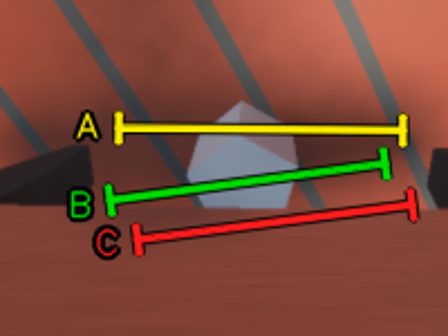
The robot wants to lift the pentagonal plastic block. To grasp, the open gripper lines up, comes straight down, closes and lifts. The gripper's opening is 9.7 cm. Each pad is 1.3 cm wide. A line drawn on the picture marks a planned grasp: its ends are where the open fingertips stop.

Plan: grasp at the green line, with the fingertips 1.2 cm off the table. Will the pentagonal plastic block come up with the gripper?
Yes.
